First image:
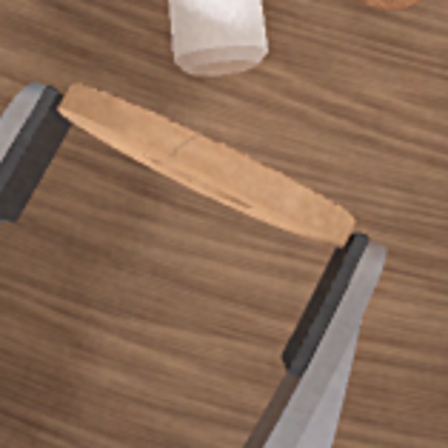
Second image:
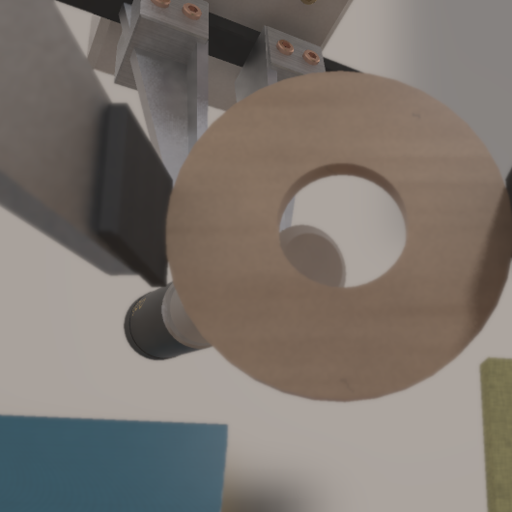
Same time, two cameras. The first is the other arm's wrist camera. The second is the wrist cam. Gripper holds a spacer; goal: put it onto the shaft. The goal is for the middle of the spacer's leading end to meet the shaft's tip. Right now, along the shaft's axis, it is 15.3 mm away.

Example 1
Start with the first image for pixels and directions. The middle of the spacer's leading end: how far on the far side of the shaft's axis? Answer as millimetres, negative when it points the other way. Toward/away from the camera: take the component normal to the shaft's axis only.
-1.8
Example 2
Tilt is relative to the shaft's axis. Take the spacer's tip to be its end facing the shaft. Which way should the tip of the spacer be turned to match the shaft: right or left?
Left
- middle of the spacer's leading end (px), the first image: (210, 158)
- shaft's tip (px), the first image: (222, 68)
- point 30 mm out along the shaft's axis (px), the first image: (239, 243)
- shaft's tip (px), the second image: (312, 266)
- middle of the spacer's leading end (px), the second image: (342, 233)
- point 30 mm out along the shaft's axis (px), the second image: (417, 226)
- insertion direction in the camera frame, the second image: [-0.58, 0.20, 0.79]
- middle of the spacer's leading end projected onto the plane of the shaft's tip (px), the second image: (296, 253)
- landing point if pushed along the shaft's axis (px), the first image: (202, 68)
